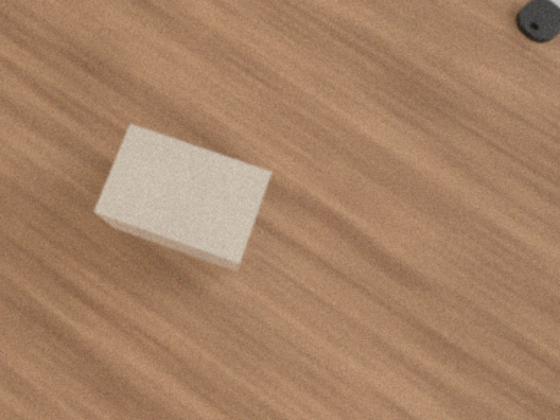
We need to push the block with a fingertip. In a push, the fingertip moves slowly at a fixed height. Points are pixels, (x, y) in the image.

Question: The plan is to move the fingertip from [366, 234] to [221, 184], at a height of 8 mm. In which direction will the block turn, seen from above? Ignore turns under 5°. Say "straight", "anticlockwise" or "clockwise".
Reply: anticlockwise
